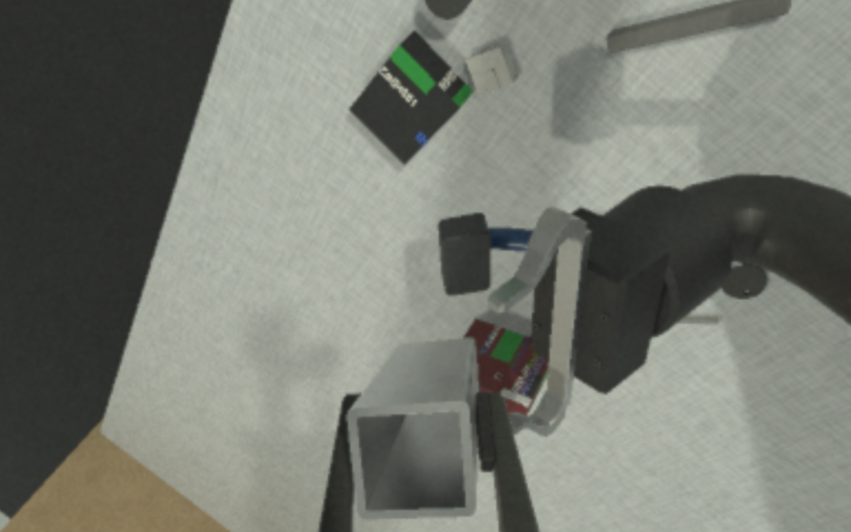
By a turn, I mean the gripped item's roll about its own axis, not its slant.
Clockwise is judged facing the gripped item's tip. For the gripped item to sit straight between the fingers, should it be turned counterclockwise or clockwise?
counterclockwise
